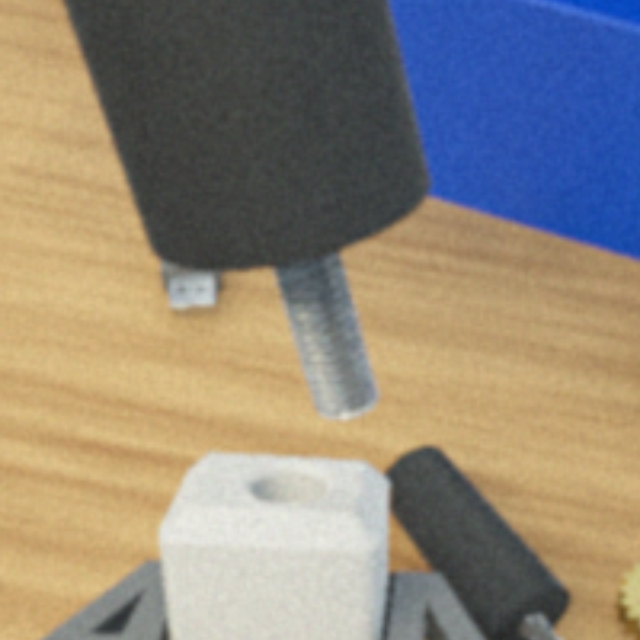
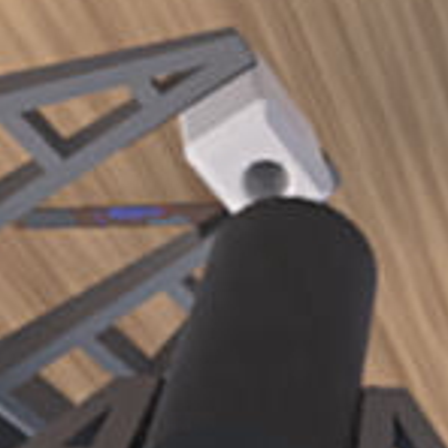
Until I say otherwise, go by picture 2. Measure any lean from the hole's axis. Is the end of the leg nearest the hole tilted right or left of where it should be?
right

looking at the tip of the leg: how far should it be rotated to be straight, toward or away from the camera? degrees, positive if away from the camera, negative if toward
-10.0°

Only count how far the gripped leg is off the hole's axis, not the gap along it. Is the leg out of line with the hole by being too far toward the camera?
No

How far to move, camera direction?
4.1 mm toward the camera.

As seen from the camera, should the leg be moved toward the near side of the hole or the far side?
near

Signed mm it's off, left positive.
-3.9 mm

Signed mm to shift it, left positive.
3.9 mm
